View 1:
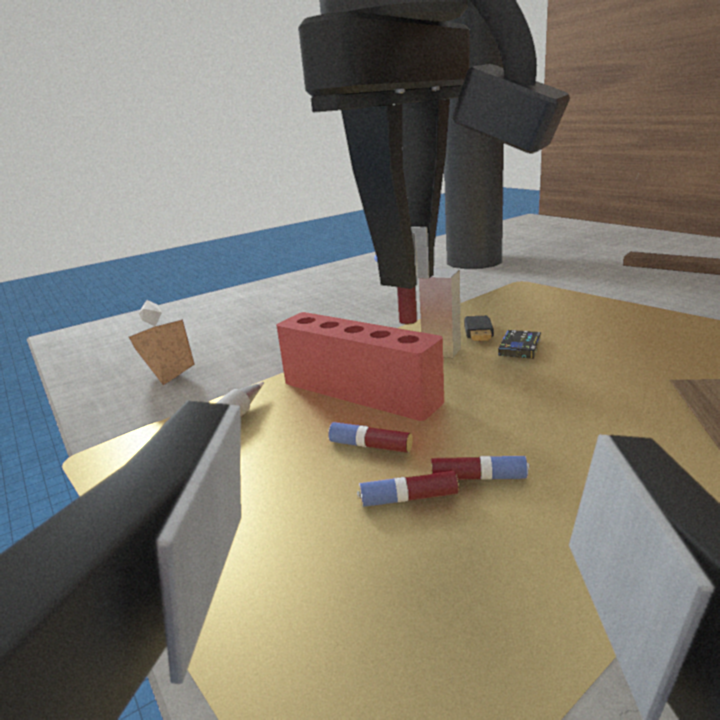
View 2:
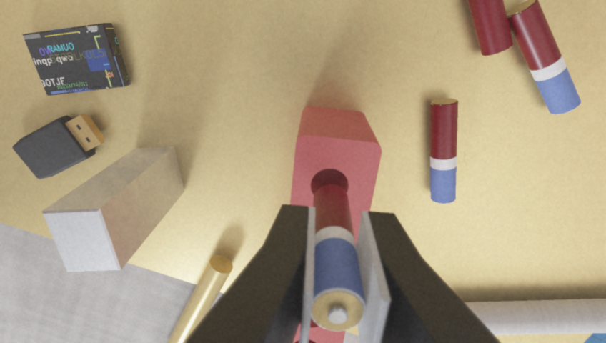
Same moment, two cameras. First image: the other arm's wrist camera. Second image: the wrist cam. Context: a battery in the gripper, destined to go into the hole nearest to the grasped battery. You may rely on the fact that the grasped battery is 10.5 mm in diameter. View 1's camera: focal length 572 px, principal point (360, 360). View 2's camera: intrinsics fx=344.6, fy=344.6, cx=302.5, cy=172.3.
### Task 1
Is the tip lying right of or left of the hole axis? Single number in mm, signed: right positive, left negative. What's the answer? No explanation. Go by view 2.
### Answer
0.1
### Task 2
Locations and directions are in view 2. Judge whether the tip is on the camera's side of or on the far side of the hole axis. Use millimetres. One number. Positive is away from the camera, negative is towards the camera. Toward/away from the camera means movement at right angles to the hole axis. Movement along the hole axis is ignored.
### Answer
-0.6
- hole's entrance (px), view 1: (408, 339)
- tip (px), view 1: (408, 321)
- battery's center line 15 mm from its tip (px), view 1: (406, 296)
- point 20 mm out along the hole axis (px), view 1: (406, 305)
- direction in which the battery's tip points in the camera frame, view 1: [0.09, 0.91, 0.41]
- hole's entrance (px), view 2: (329, 186)
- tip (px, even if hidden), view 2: (330, 199)
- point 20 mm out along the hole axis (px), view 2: (331, 217)
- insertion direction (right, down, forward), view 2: [0.04, -0.40, 0.92]
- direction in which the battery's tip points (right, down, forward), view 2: [0.04, -0.40, 0.92]
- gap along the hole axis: 10.7 mm
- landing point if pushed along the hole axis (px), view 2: (329, 184)
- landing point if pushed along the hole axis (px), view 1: (409, 339)
